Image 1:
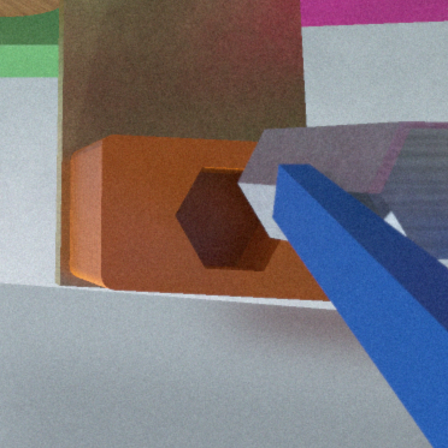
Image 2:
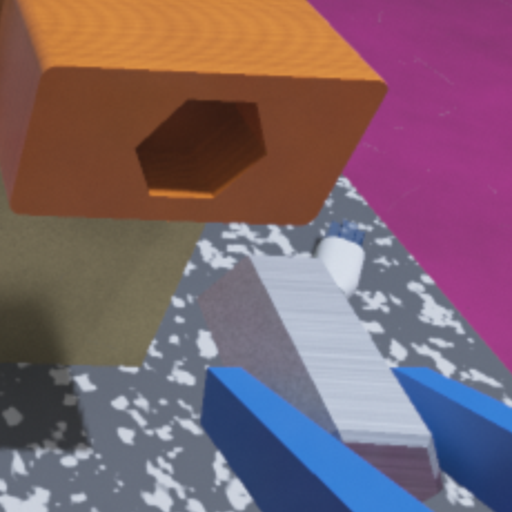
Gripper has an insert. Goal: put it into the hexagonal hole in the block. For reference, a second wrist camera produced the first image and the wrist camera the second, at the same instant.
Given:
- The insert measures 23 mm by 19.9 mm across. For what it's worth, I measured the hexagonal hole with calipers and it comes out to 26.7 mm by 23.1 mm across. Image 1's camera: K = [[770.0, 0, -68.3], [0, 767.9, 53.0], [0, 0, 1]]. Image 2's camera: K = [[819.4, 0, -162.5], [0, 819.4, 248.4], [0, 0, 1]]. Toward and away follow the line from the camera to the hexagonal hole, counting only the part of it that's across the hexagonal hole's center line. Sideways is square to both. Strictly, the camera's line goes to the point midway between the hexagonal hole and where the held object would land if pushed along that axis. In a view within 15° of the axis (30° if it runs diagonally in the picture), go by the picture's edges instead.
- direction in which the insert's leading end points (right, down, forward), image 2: [0.09, -0.60, 0.80]
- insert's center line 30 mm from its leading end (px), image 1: (404, 190)
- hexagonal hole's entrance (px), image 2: (201, 151)
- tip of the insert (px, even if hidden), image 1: (293, 182)
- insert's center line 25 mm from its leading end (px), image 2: (318, 407)
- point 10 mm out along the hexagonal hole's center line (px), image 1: (250, 218)
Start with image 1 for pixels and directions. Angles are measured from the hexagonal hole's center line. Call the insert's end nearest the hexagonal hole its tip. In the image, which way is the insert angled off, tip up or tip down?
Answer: Tip up
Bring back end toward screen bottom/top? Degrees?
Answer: Toward screen top, 5°
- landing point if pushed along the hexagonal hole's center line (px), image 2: (197, 177)
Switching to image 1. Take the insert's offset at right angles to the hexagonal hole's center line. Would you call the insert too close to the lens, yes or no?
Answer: Yes
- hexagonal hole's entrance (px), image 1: (232, 218)
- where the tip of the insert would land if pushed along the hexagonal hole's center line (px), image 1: (224, 189)
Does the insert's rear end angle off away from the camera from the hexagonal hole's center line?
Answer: yes
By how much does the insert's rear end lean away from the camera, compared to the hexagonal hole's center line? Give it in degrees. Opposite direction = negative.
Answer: +5
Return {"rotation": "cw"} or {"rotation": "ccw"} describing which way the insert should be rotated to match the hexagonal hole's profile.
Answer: {"rotation": "cw"}
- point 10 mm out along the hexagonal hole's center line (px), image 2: (218, 181)
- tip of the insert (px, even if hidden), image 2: (263, 298)
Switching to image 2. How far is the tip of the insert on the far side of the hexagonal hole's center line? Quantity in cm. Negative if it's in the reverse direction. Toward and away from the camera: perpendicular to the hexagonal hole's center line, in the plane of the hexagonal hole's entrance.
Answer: +0.60
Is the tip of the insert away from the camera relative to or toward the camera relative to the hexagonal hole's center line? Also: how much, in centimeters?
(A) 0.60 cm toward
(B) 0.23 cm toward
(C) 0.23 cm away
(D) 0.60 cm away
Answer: D
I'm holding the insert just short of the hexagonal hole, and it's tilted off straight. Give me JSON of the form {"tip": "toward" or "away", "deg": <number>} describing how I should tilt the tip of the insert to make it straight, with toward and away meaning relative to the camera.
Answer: {"tip": "toward", "deg": 7}
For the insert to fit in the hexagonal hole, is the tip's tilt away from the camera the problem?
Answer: Yes
